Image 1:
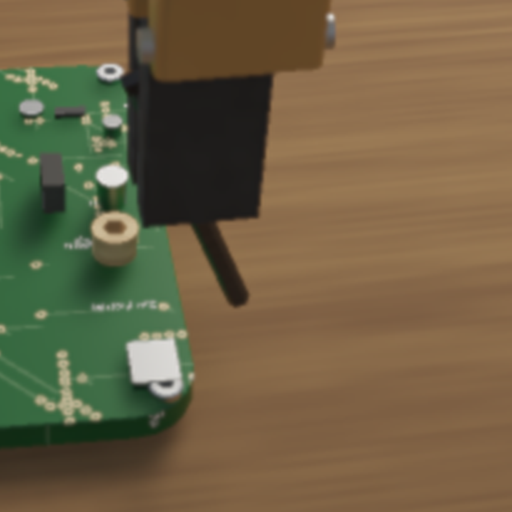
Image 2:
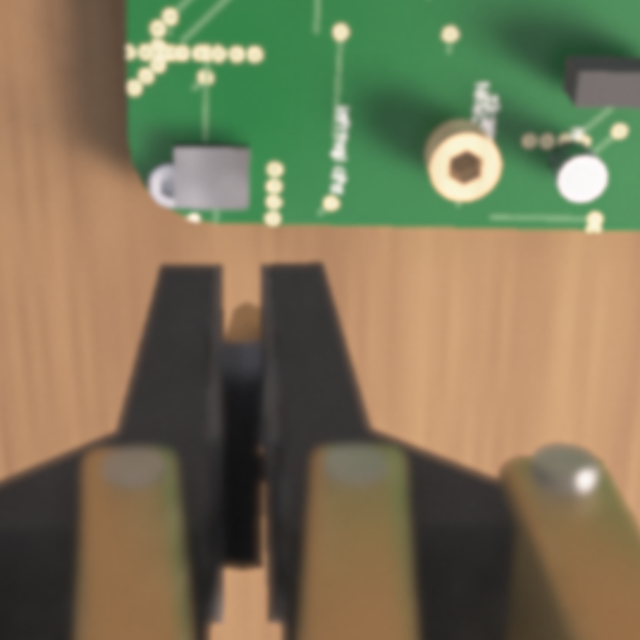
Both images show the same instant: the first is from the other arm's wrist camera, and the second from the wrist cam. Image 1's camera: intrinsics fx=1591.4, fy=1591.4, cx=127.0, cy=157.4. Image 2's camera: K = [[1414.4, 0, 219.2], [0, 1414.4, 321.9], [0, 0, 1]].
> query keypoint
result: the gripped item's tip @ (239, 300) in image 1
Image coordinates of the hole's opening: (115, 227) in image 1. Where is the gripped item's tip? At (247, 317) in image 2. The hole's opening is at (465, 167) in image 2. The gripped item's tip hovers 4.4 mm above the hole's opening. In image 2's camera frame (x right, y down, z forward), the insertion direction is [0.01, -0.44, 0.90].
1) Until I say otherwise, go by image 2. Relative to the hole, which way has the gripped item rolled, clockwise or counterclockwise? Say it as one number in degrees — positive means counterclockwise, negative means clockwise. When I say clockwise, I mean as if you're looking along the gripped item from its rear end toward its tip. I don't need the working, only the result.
+2
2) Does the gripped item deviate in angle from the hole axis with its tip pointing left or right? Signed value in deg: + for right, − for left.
-3
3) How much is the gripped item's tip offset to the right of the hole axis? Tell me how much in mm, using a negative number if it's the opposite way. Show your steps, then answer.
Tip at (247, 317), hole at (465, 167)
Gap along the axis ≈ 4.4 mm
Pushed straight in, it lands at (247, 301)
Its miss has a component of 240.2 px left
Scale that way ≈ 8.19 px/mm
Offset = 240.2 / 8.19 = 29.3 mm
Answer: -29.3
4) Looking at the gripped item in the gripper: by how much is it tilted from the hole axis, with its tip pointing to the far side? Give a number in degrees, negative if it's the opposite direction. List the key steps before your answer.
If it were straight, the gripped item would be seen about 26° from end-on
It's seen about 4° from end-on
Its rear end leans 26 - 4 = 22° to the near side, so its tip points to the far side
Answer: +22
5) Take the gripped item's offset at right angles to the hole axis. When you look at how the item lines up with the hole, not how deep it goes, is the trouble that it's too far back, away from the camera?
Yes
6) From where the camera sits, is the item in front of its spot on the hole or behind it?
behind
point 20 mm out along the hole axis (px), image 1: (116, 140)
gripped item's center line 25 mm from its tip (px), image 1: (192, 200)
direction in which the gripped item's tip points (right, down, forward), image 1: [0.34, 0.69, 0.63]
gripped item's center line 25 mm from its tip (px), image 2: (245, 335)
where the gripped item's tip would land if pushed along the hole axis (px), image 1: (237, 319)
